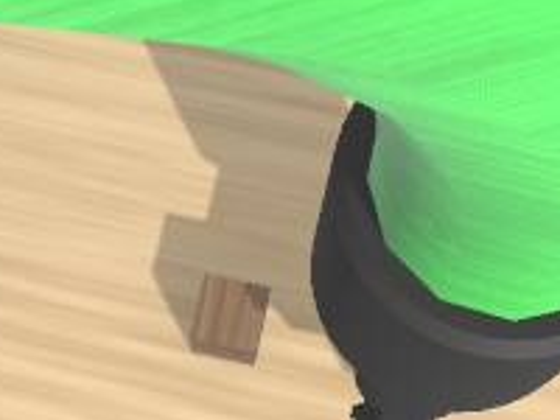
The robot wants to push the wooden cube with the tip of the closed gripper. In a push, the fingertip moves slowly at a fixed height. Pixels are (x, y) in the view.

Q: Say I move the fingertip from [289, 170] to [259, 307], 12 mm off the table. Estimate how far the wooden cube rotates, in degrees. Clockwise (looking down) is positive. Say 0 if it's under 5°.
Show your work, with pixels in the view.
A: In the view, it goes mostly down.
The center of mass is at [230, 320].
The push's line passes right of the center of mass.
Pushing down, right of the center of mass, turns it clockwise.
Answer: 18
